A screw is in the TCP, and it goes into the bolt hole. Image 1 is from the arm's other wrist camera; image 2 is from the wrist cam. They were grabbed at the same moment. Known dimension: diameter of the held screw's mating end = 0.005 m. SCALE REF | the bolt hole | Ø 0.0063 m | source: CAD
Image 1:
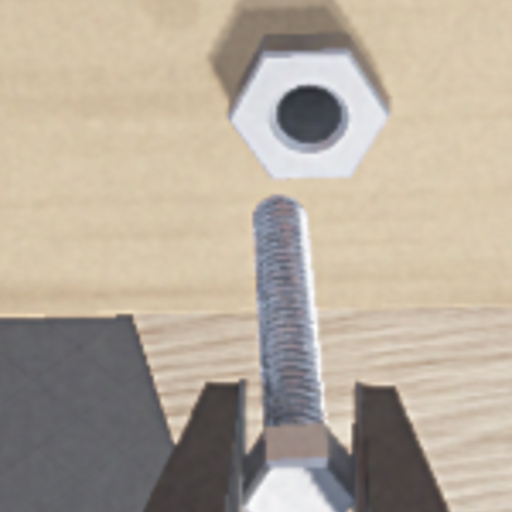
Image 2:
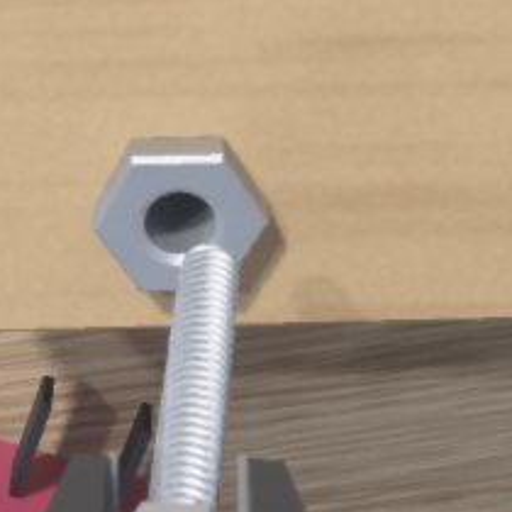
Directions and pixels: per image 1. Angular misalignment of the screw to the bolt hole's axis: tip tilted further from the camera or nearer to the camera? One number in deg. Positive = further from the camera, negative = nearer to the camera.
0.2

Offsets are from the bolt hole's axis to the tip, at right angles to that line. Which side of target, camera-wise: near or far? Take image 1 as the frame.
Far.

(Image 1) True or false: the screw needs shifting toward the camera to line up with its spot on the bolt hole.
True

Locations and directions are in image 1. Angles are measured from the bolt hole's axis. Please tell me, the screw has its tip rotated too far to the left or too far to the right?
Too far to the left.

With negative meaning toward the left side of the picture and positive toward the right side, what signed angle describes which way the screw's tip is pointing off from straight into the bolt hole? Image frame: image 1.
-3.5°
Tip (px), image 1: [279, 216]
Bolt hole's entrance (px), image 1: [308, 118]
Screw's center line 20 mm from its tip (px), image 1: [288, 348]
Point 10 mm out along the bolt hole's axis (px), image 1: [307, 173]
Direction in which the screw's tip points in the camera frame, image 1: [-0.06, -0.66, 0.75]
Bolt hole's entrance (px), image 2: [180, 227]
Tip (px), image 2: [209, 268]
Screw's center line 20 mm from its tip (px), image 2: [193, 416]
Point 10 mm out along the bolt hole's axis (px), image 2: [178, 290]
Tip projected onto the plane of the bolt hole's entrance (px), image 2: [209, 194]
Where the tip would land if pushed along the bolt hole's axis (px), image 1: [281, 149]
